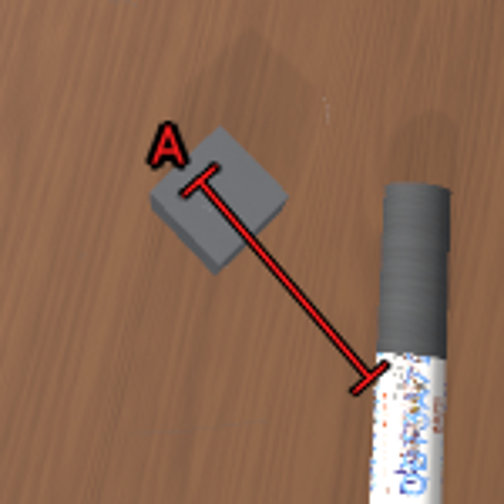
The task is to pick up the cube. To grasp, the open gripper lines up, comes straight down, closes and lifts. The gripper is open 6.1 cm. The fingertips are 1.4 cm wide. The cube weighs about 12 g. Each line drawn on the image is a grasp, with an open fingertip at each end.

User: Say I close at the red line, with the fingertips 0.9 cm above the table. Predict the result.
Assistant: A finger hits the cube on the way in.
